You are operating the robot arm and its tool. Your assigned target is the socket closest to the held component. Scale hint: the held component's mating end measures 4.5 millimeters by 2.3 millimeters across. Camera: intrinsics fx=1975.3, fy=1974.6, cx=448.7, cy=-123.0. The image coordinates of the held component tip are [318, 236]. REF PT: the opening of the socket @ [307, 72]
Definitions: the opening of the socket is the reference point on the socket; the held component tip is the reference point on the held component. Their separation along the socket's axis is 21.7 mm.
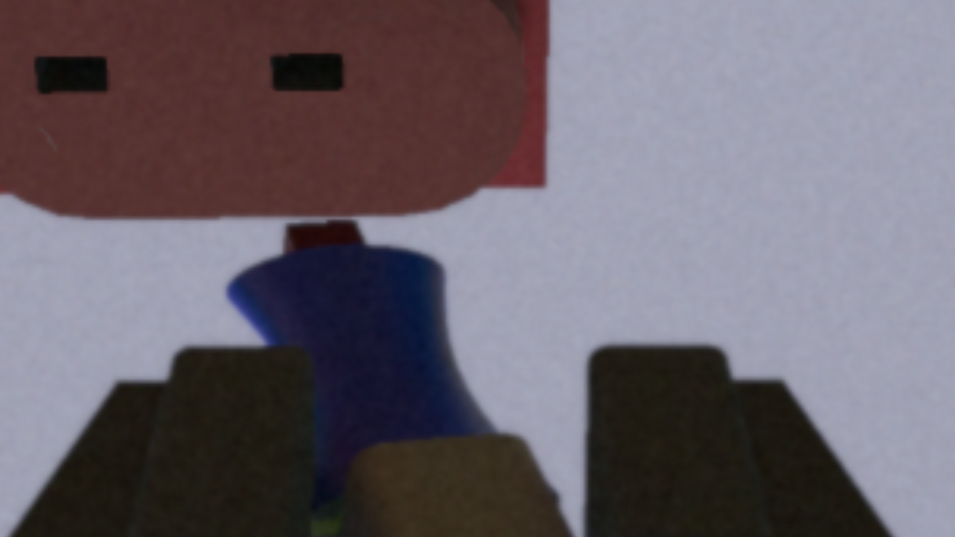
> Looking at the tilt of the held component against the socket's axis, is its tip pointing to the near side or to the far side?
far side
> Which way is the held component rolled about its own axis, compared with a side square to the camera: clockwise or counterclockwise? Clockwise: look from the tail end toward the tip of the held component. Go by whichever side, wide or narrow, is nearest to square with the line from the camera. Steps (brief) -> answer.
Across its tip, its midline runs from [282, 238] to [354, 234]
Square to the camera, that would run from [284, 251] to [352, 221]
So it's rolled about 24° clockwise
So: clockwise
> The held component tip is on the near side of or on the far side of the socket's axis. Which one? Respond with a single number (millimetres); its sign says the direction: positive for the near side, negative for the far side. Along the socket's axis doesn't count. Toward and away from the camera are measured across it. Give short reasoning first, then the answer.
Tip at [318, 236], socket at [307, 72]
Gap along the axis ≈ 21.7 mm
Pushed straight in, it lands at [331, 68]
Its miss has a component of 6.0 px to the near side
Scale that way ≈ 12.37 px/mm
Offset = 6.0 / 12.37 = 0.5 mm
So: +0.5
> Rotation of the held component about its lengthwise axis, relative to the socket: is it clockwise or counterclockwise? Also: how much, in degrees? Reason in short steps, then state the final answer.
Across its tip, its midline runs from [282, 238] to [354, 234]
Matched to the socket, that would run from [282, 242] to [354, 231]
So it's rolled about 6° clockwise
So: clockwise, 6 degrees
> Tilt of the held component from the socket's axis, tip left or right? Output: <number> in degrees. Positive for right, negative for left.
-15
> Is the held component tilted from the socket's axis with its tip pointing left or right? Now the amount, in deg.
left, 15 degrees
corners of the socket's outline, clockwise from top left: [270, 54], [342, 53], [343, 90], [271, 91]
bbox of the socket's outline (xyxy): [270, 53, 343, 91]
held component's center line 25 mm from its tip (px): [426, 499]
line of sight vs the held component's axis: 34 degrees
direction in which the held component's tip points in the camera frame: [-0.28, -0.36, 0.89]
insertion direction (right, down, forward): [-0.02, -0.39, 0.92]
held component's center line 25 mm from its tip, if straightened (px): [298, 515]
